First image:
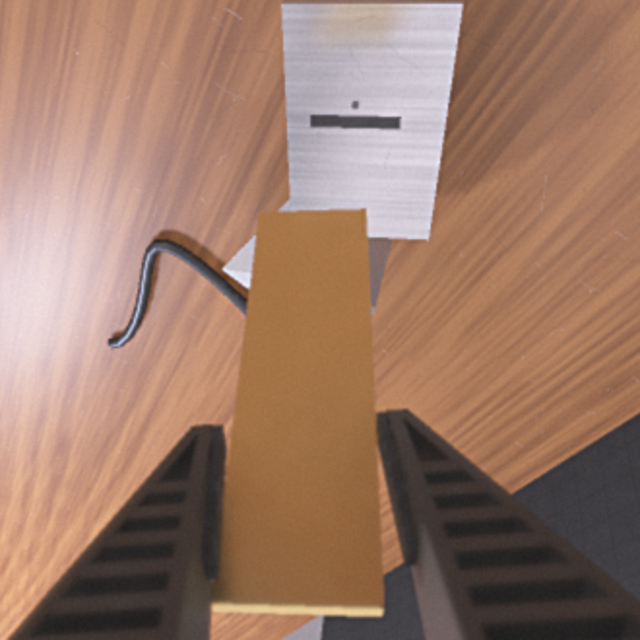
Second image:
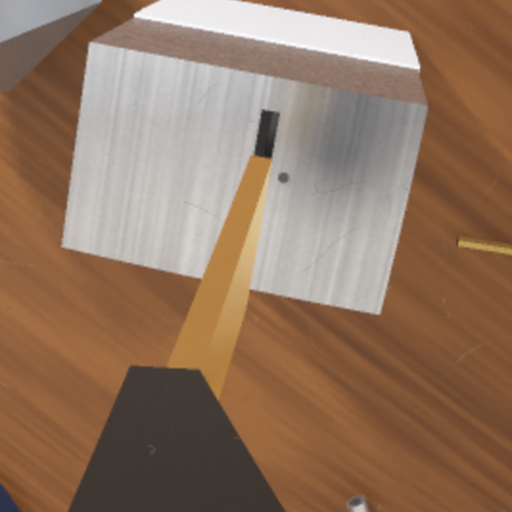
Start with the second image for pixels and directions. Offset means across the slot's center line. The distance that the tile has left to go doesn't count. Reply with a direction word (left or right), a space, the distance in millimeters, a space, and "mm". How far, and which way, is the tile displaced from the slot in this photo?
right 2 mm
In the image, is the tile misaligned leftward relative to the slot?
No
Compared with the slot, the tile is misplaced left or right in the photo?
Right
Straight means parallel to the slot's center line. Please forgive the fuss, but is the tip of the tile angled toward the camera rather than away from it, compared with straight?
Yes
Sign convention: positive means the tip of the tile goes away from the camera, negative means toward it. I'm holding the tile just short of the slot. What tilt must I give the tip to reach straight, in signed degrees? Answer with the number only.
6
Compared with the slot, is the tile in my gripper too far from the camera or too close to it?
It's too close to the camera.
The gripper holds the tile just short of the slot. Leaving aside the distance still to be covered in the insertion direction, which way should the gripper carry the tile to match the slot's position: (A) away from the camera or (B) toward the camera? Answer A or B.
A
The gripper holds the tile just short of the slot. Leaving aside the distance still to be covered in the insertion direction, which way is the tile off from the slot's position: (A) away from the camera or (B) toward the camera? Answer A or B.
B
